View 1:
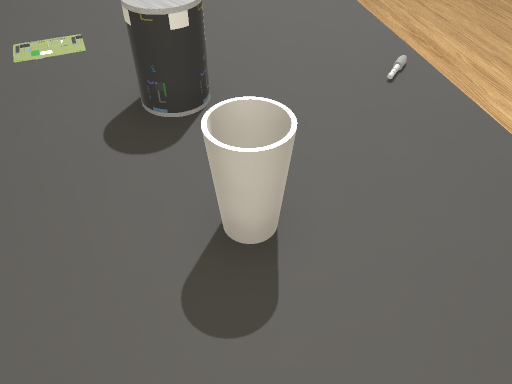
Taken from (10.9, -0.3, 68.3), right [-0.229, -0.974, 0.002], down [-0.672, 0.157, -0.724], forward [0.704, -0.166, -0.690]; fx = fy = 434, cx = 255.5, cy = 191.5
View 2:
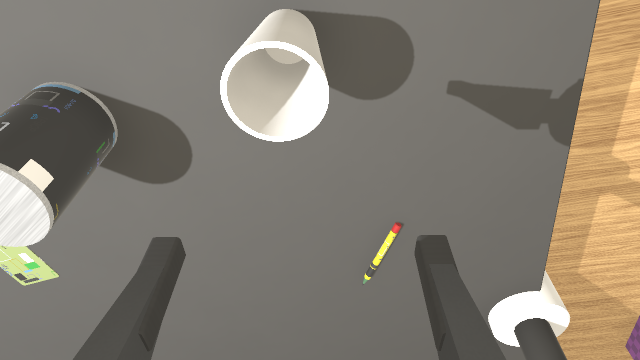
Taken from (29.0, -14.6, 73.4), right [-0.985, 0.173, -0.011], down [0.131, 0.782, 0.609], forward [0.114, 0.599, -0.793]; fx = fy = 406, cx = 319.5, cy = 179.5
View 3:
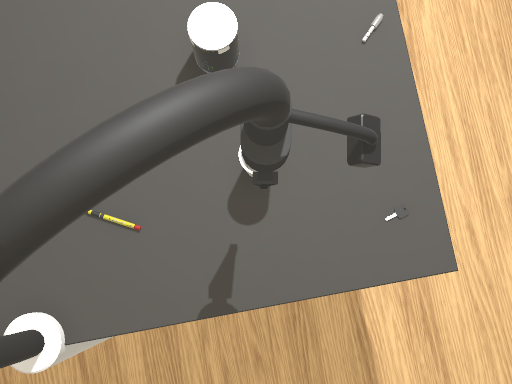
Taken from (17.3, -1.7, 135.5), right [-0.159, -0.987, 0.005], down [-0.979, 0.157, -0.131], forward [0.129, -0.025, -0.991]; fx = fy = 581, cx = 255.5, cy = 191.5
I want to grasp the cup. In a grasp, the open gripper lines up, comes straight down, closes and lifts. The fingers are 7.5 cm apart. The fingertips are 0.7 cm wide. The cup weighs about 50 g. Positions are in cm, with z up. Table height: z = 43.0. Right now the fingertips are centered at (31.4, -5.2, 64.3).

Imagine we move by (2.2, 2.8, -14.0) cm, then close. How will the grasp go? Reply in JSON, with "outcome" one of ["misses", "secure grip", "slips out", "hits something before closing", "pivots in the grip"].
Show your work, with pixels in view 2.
Open fingertips: (227, 120) and (343, 118)
Their height above the table: 7.3 cm
Way in: clear.
The fingers overlap it by 2.2 cm from their tips.
They meet a corner or a slope.
That's too steep for friction to hold.
Answer: {"outcome": "slips out"}
